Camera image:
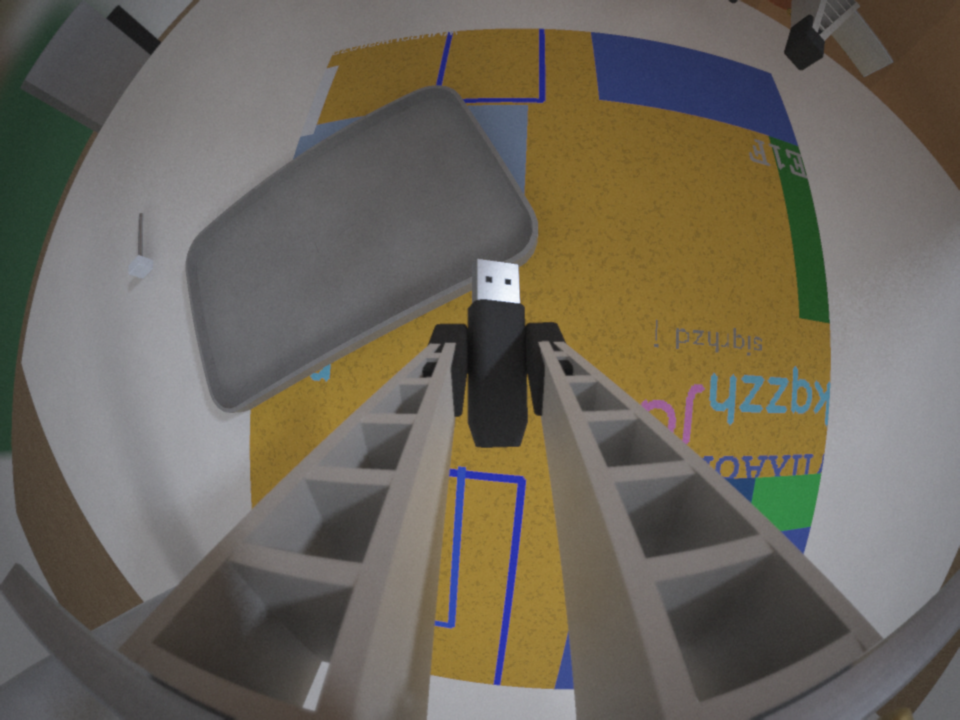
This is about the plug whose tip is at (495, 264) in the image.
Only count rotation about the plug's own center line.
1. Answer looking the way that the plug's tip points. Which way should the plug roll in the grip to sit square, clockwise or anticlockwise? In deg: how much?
anticlockwise, 20°

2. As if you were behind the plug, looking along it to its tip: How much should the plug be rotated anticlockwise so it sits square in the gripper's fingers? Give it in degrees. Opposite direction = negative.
20

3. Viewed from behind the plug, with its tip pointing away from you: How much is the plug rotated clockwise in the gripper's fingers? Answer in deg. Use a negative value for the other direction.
20
